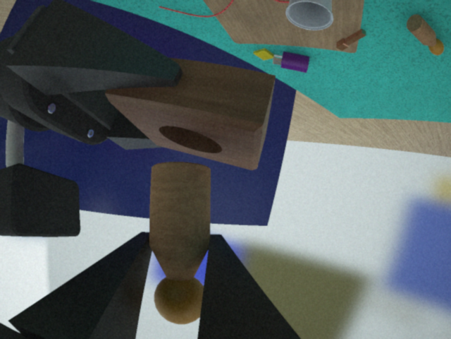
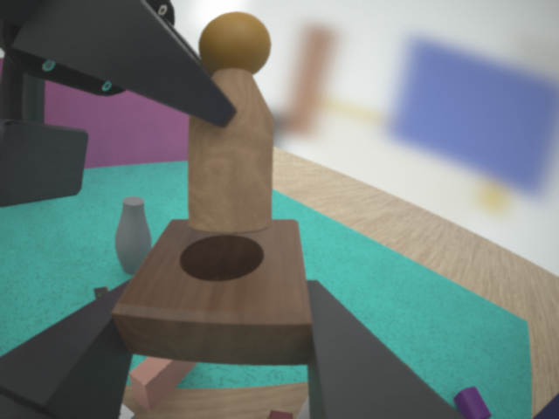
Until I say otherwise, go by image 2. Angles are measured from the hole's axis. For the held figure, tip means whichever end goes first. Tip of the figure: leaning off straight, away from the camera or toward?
Toward
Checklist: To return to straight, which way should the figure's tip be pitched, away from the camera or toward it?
The tip should be pitched 16° away from the camera.
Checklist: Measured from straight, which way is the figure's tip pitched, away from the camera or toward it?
The tip is pitched 16° toward the camera.
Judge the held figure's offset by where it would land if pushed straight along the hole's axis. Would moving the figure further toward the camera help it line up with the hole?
No
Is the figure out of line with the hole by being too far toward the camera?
Yes
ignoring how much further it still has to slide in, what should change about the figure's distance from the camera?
make it farther
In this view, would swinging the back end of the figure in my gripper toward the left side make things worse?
No
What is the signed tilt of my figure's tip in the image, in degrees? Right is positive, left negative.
-5°
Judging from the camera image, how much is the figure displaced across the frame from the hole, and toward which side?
3.5 mm toward the right
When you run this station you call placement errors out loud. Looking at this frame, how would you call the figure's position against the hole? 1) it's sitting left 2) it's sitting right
2
